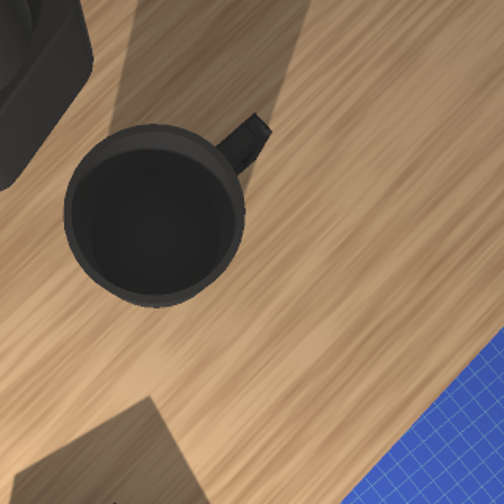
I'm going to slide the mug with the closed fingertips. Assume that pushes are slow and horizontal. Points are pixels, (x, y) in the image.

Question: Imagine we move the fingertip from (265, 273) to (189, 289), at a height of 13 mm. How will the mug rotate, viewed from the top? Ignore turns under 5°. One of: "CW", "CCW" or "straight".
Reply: CW
